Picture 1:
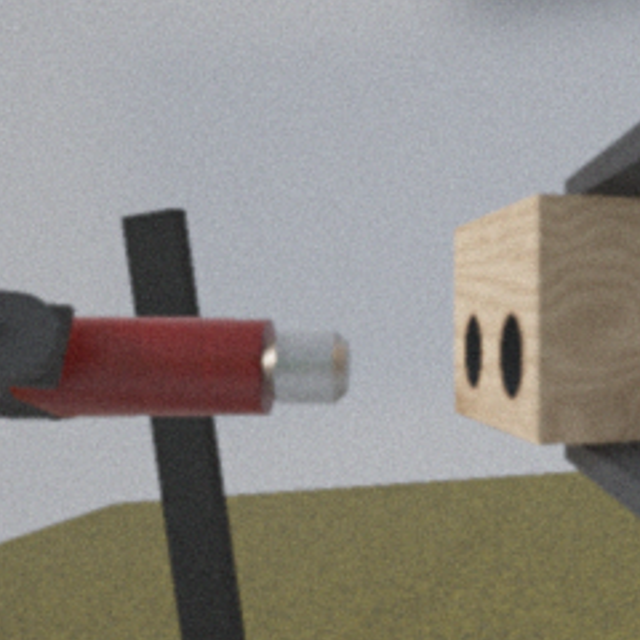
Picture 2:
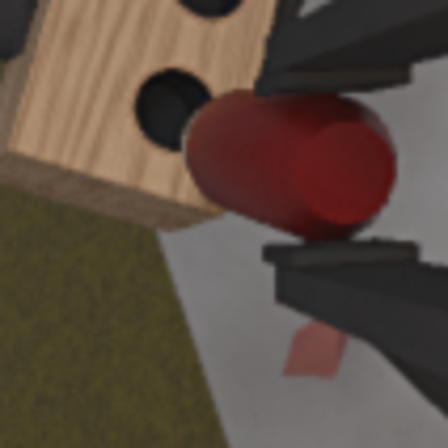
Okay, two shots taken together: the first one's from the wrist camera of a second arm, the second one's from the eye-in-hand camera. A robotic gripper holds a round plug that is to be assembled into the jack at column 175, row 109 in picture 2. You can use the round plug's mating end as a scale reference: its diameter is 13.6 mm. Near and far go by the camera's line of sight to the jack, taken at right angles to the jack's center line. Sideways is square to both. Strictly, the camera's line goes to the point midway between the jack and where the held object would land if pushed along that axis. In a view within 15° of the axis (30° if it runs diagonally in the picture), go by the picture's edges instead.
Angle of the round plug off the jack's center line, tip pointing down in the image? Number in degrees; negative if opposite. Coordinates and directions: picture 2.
-9

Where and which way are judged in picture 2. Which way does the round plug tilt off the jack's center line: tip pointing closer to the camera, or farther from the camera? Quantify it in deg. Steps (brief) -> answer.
Tip at (221, 145)
50 mm back along its center line: (331, 169)
If it were straight, that would be at (360, 81)
The difference has a component of 61.4 px closer to the camera
At about 7.6 px/mm, that's 61.4 / 7.6 = 8.1 mm
Its tail end leans asin(8.1 / 50) = 9° that way, so its tip points farther from the camera
Final answer: 9° farther
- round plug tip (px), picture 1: (347, 367)
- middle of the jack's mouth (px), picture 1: (473, 351)
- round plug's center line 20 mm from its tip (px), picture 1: (235, 367)
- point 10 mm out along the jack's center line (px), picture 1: (419, 352)
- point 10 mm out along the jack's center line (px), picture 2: (193, 99)
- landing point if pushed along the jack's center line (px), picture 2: (178, 164)
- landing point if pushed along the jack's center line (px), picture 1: (461, 365)

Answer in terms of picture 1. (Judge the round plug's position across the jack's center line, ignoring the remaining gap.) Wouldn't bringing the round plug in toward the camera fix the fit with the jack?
Yes
